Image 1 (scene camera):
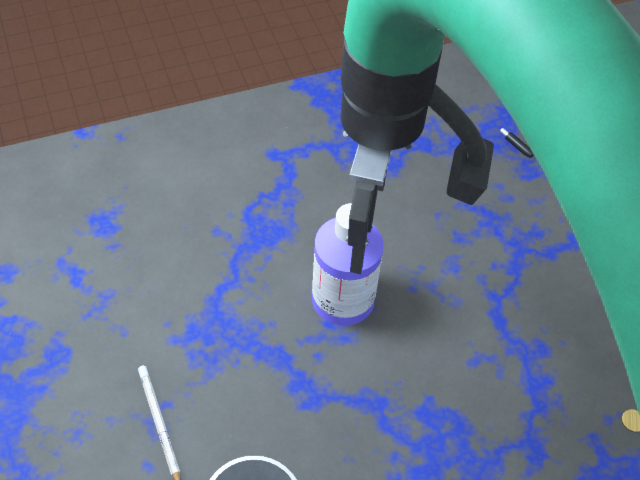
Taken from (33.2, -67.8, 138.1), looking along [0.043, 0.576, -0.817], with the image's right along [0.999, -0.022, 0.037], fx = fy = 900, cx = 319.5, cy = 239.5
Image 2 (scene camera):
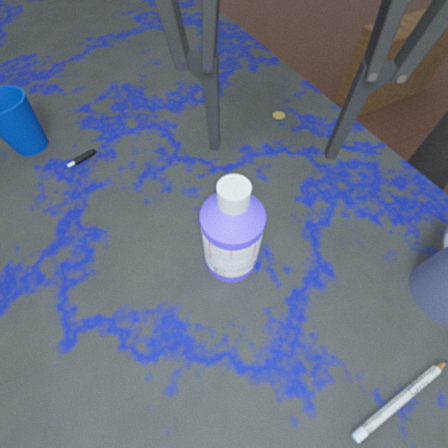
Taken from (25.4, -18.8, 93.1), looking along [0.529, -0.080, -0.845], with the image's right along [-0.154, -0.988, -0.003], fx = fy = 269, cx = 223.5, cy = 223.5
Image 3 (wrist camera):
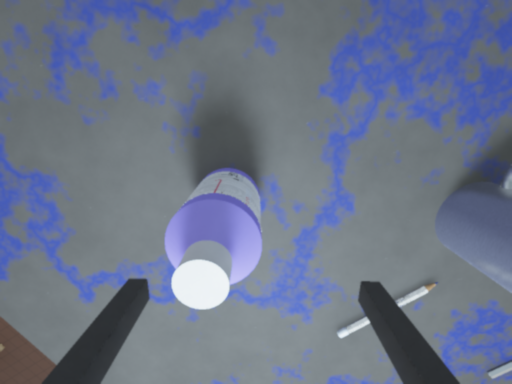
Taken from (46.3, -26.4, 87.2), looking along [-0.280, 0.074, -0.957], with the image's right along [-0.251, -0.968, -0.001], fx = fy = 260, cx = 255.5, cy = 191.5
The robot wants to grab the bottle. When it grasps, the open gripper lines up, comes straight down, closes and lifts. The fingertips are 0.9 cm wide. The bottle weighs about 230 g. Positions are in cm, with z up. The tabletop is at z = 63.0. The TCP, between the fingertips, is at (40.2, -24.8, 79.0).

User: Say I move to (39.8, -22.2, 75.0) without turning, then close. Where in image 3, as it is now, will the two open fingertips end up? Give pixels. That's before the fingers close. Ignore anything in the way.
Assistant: (135, 256) and (284, 258)

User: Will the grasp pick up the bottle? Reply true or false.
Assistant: true
